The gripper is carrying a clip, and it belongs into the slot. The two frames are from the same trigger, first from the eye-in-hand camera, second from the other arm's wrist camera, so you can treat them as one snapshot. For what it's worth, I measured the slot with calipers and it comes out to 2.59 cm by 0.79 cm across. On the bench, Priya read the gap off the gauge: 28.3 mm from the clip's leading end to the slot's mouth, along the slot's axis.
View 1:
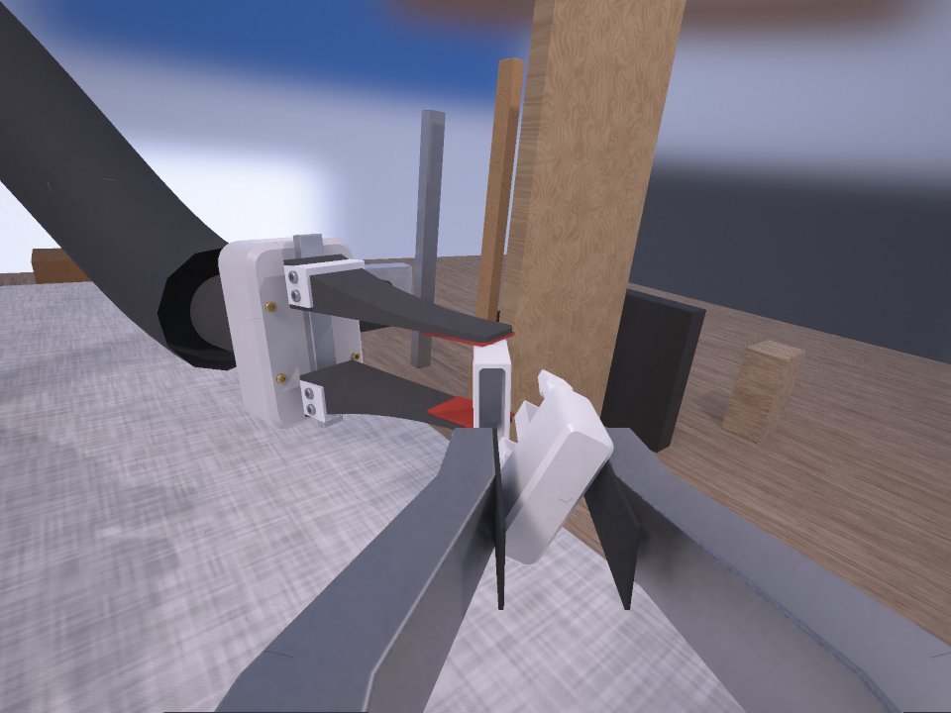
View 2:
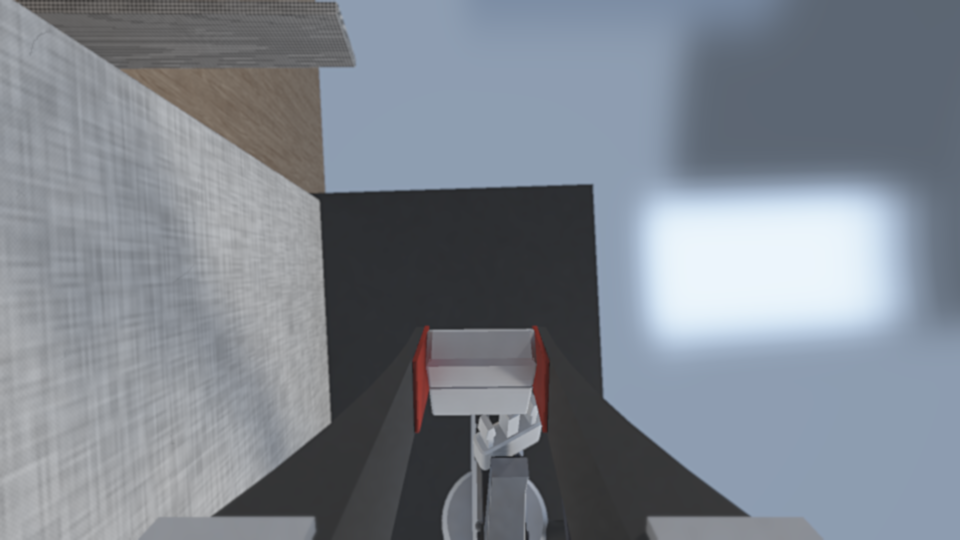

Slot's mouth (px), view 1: [491, 408]
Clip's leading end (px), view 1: [531, 413]
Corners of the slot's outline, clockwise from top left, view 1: [478, 368], [505, 368], [504, 446], [478, 446]
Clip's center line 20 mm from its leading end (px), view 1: [540, 454]
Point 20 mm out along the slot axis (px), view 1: [494, 440]
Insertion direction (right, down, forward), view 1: [0.00, -0.32, 0.95]
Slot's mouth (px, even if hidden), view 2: [479, 398]
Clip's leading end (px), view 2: [509, 409]
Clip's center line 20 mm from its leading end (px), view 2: [508, 431]
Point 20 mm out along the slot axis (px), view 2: [478, 423]
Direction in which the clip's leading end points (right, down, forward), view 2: [-0.01, -0.65, -0.76]
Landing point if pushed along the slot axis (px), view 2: [515, 373]
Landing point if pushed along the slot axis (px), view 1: [520, 372]
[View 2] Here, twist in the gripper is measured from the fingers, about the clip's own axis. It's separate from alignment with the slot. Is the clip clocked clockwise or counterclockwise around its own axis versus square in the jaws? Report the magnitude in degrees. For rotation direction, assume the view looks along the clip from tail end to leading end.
28 degrees clockwise
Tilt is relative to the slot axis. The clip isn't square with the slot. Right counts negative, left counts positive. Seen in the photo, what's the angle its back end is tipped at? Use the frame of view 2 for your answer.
-2°
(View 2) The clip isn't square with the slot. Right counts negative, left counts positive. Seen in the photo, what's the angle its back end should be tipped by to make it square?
2°
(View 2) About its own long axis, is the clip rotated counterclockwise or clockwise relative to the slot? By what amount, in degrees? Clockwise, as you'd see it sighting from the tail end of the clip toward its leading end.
27 degrees clockwise
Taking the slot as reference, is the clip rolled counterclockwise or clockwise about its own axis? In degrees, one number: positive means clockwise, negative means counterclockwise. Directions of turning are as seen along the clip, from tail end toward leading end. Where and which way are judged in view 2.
27
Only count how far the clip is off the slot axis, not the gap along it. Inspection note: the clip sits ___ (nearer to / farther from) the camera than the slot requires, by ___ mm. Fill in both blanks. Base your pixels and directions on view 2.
Farther from, 9.7 mm
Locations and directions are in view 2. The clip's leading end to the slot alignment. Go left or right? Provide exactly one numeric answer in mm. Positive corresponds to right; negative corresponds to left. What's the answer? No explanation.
-10.6
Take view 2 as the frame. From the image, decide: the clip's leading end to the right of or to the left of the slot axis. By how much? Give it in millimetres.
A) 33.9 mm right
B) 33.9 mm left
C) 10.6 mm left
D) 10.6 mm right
D
